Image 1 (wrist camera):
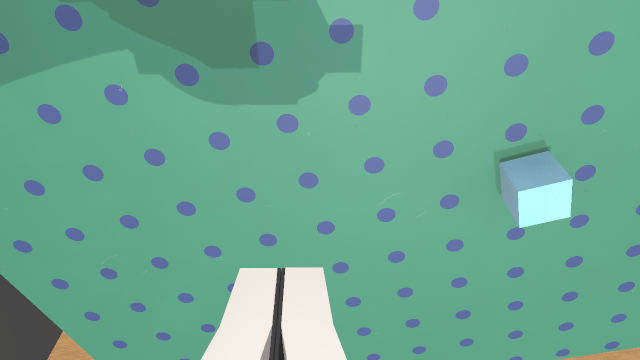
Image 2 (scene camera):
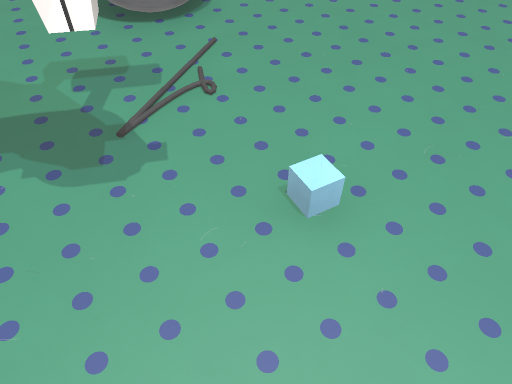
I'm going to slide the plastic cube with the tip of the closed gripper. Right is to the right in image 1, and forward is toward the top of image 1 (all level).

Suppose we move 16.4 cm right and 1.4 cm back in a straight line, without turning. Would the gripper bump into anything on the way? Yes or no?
No
